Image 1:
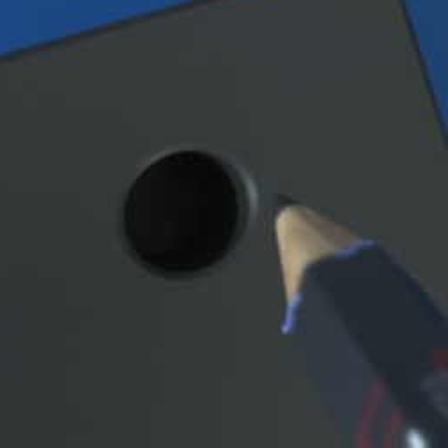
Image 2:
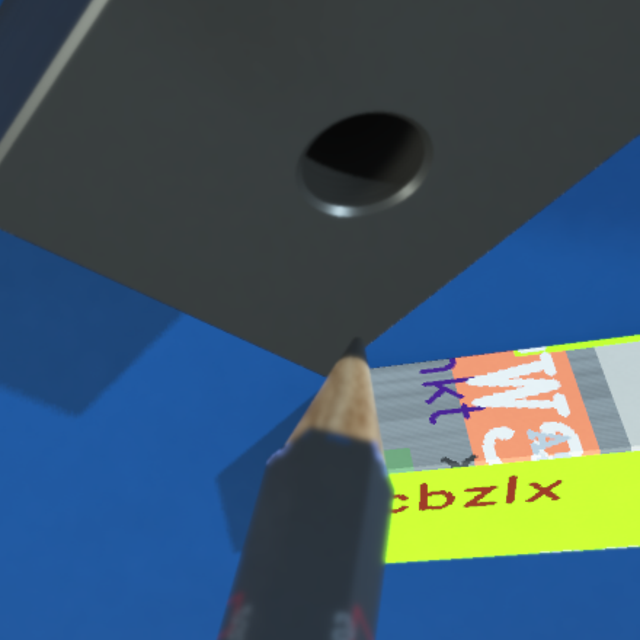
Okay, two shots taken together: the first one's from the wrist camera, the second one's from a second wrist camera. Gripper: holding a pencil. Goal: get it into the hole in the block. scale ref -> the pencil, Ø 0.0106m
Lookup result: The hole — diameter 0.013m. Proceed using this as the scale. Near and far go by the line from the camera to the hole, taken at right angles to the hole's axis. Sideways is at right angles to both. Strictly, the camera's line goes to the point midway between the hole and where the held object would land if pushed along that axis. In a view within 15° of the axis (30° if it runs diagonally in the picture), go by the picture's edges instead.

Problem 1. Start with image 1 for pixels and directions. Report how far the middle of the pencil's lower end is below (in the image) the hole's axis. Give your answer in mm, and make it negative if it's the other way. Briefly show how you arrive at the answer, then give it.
Leading end at (279, 199), hole at (189, 211)
Gap along the axis ≈ 23.1 mm
Pushed straight in, it lands at (234, 194)
Its miss has a component of 16.2 px toward the top of the picture
Scale that way ≈ 9.43 px/mm
Offset = 16.2 / 9.43 = 1.7 mm
So: -1.7

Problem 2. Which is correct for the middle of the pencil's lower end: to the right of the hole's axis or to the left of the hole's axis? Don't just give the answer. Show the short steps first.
Leading end at (279, 199), hole at (189, 211)
Gap along the axis ≈ 23.1 mm
Pushed straight in, it lands at (234, 194)
Its miss has a component of 44.5 px to the right
Scale that way ≈ 9.58 px/mm
Offset = 44.5 / 9.58 = 4.6 mm
So: right

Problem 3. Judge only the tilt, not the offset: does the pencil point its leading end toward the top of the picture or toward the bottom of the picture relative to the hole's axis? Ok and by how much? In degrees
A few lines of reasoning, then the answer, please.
Leading end at (279, 199)
30 mm back along its center line: (382, 351)
If it were straight, that would be at (366, 208)
The difference has a component of 145.9 px toward the bottom of the picture
At about 14.23 px/mm, that's 145.9 / 14.23 = 10.3 mm
Its tail end leans asin(10.3 / 30) = 20° that way, so its leading end points toward the top of the picture
So: up, 20 degrees

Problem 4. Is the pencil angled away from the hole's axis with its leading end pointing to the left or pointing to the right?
left
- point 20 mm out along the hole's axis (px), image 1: (220, 217)
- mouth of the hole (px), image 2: (363, 166)
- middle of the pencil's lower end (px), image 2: (357, 341)
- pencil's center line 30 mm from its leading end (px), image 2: (317, 536)
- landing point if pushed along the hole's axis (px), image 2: (331, 196)

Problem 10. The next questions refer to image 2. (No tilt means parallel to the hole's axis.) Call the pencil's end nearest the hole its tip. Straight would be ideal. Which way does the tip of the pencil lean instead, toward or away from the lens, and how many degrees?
Away from the lens, 18°
